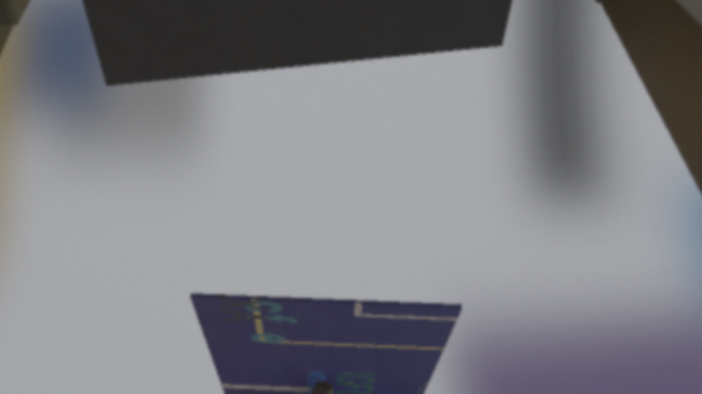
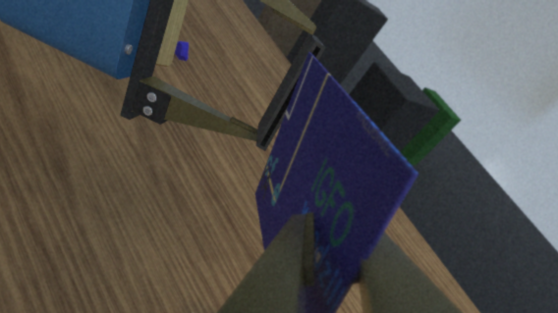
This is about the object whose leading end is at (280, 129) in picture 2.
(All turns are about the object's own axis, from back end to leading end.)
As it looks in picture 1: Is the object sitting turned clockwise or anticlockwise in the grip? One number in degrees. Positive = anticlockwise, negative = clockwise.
27

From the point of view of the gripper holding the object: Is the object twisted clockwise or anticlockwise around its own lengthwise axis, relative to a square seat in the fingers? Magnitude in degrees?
27° clockwise

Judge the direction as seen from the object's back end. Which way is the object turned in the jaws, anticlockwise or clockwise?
Clockwise

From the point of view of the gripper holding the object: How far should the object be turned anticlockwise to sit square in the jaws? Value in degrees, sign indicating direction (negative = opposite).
27
